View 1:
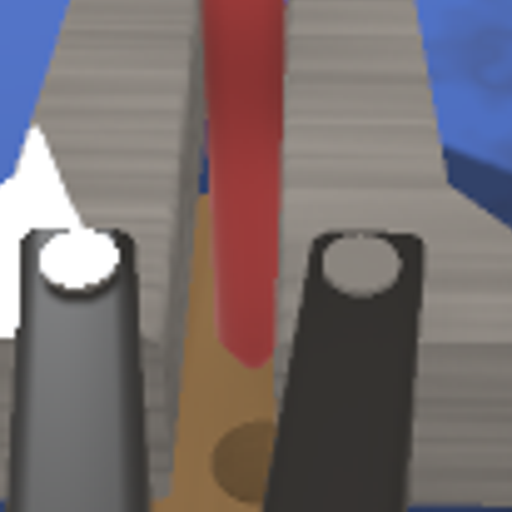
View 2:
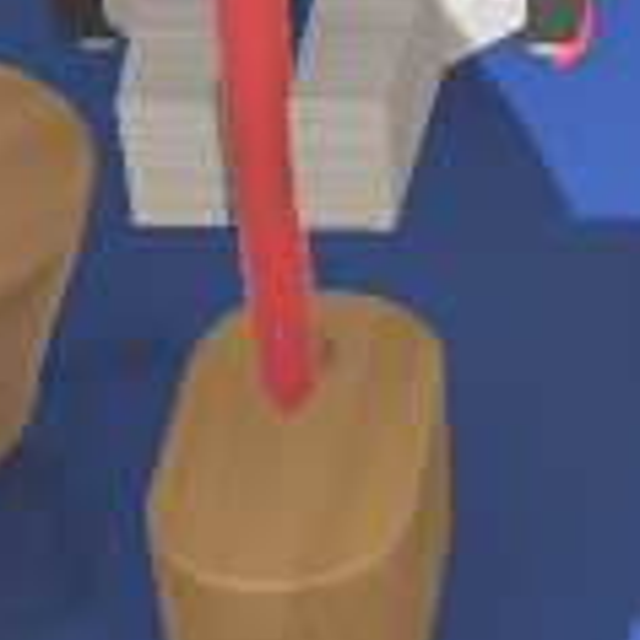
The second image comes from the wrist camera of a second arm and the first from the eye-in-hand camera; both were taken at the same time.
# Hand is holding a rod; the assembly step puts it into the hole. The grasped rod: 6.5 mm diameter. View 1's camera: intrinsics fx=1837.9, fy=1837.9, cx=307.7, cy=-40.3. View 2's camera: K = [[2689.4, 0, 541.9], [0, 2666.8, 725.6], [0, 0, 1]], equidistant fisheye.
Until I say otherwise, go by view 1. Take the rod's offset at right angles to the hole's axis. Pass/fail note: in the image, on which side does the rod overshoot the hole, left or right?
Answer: Left
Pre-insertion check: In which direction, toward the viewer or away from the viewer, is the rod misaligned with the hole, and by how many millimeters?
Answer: Away from the viewer, 9.9 mm
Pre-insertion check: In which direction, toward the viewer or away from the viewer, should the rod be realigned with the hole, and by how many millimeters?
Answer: Toward the viewer, 9.9 mm
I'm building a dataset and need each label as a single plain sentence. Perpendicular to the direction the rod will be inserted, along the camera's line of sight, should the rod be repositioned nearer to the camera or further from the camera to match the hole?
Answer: It should be repositioned nearer to the camera.
